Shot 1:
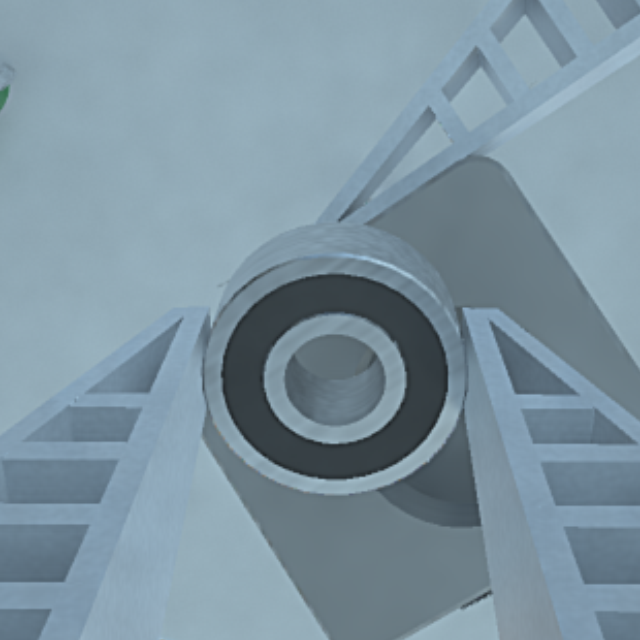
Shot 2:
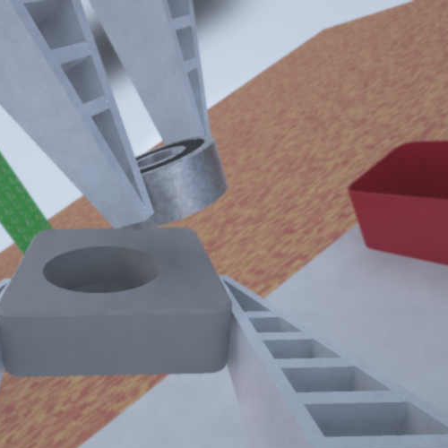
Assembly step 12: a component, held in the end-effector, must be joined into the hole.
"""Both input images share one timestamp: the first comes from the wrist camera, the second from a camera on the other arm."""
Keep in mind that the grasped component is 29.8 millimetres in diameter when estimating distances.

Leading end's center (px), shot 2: (169, 203)
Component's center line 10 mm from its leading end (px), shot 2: (156, 166)
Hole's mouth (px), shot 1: (456, 417)
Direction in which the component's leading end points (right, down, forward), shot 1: [0.00, -0.35, 0.94]
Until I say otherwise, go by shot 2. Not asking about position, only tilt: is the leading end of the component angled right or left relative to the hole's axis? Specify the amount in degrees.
Right, 20 degrees
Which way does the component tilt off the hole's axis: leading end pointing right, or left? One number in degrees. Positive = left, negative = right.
-20
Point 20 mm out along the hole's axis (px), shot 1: (440, 449)
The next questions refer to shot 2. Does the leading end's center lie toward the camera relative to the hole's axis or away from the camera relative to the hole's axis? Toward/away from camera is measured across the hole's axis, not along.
Away
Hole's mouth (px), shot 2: (102, 266)
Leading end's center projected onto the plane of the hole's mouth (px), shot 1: (359, 326)
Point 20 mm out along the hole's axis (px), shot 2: (99, 190)
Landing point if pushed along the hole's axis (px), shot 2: (168, 259)
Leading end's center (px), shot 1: (336, 338)
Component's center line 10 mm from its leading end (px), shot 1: (335, 373)
